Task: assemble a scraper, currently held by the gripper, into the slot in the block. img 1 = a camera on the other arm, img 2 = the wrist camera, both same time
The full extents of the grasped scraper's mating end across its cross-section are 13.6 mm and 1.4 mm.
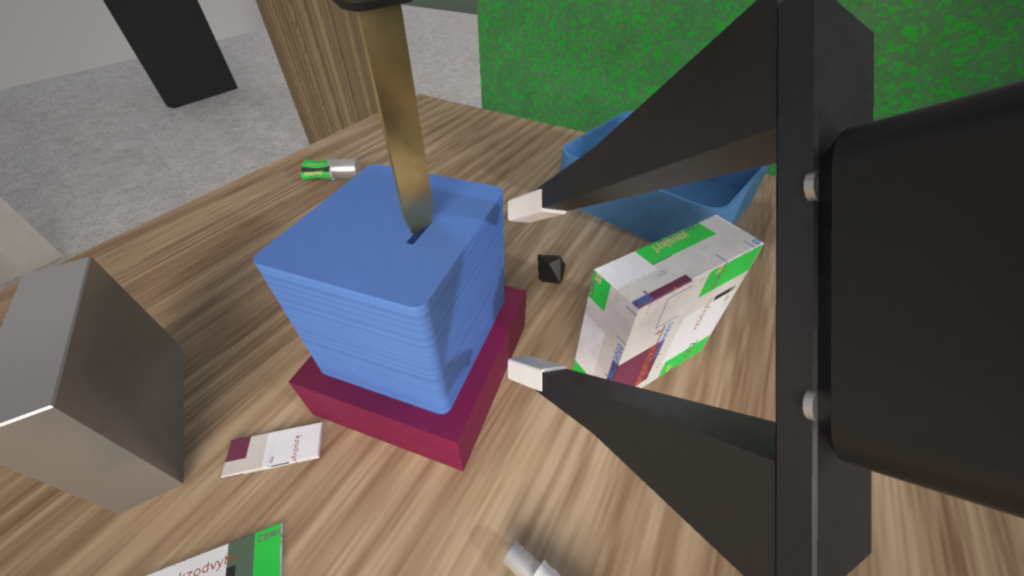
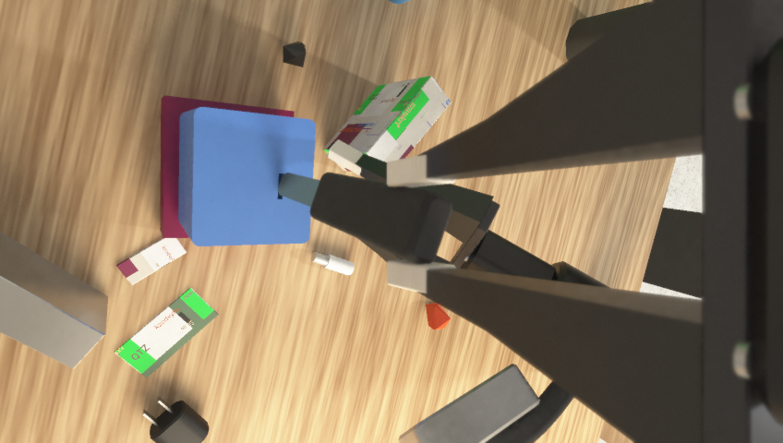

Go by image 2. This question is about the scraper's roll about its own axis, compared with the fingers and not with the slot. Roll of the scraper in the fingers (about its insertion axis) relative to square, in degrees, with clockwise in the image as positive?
17°
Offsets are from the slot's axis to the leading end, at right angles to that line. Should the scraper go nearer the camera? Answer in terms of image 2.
No
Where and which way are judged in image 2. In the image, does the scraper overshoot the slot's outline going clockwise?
Yes.
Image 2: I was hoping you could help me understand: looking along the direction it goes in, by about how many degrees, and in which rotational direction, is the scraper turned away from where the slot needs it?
17° clockwise
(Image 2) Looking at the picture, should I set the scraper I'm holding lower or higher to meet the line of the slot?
lower
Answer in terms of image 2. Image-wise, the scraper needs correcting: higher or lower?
Lower
